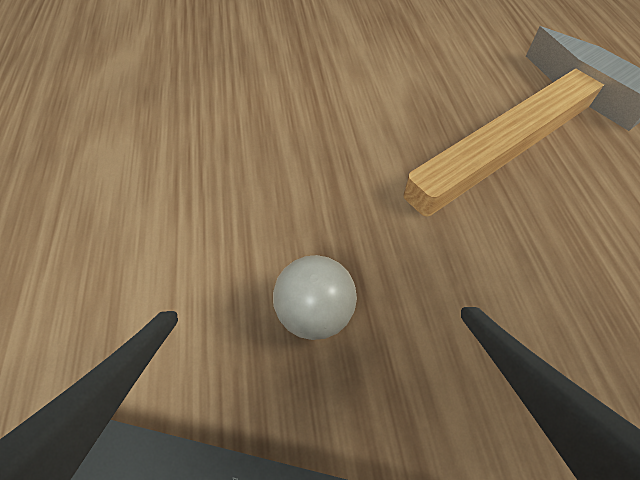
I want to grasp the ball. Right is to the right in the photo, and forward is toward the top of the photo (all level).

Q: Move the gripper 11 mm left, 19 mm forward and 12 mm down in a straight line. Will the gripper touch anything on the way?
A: No.
